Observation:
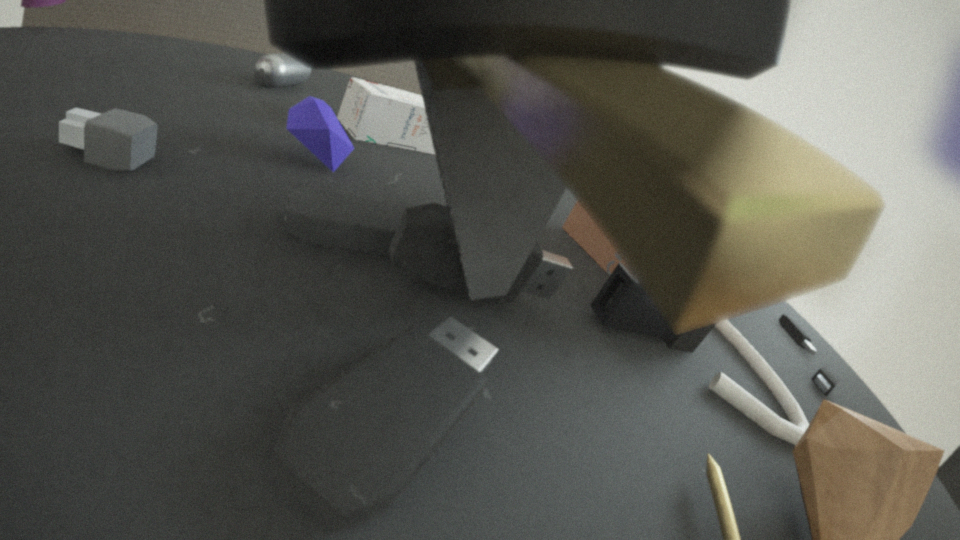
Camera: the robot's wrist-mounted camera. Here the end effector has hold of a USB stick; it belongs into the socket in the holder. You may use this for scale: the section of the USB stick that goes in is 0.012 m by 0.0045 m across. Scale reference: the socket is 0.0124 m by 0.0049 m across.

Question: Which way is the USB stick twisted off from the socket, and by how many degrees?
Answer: Clockwise, 5°
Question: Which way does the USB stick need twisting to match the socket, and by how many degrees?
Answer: Counterclockwise, 5°
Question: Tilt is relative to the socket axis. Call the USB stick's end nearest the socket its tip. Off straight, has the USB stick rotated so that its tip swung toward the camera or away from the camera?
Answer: Away from the camera
